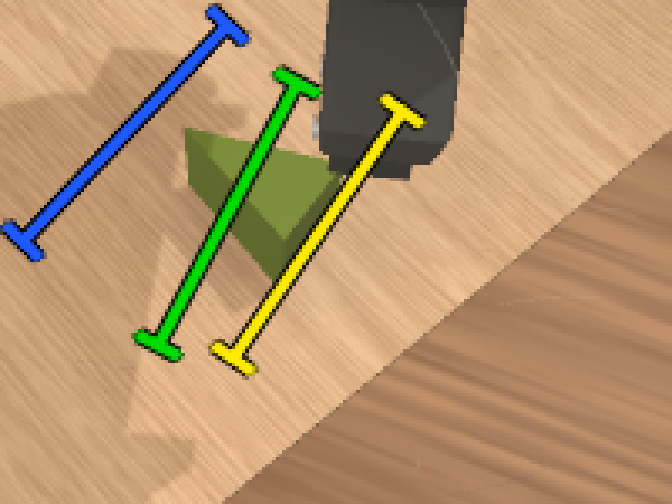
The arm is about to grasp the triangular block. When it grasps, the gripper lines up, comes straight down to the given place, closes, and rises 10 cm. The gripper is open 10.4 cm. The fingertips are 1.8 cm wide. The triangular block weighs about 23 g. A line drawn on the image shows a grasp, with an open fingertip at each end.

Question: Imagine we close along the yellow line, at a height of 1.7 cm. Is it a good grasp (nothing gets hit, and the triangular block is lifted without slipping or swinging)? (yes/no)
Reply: yes
